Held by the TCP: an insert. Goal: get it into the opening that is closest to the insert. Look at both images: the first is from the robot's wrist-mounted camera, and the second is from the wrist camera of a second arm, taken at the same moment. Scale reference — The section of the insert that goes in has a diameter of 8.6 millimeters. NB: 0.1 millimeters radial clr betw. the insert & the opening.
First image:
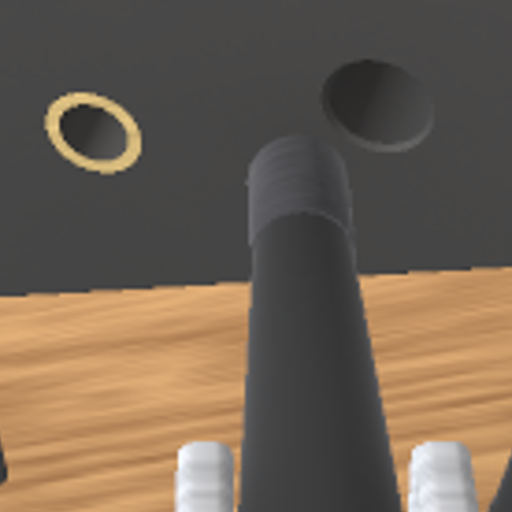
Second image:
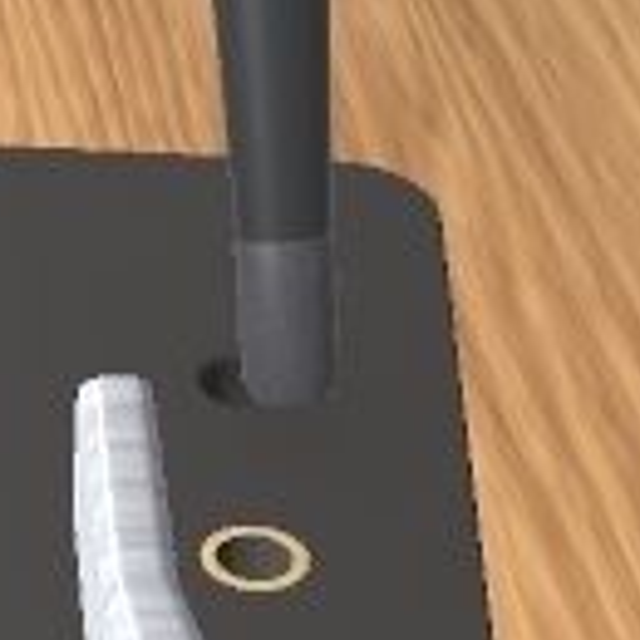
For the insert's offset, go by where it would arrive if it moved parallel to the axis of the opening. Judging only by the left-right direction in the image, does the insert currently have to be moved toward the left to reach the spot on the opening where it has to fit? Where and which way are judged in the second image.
Yes
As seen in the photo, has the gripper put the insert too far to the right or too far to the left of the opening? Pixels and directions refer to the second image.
It has put it too far to the right.
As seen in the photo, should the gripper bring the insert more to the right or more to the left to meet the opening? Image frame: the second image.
It should bring it more to the left.
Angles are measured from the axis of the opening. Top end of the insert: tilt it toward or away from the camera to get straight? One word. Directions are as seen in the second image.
toward
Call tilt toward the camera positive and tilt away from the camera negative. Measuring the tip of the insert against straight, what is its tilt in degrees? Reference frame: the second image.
+20°
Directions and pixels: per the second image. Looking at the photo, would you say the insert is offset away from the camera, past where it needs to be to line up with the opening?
No
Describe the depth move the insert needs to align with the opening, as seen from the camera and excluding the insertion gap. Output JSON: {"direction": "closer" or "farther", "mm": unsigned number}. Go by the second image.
{"direction": "farther", "mm": 7}
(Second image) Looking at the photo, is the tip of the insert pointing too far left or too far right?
It's pointing too far right.
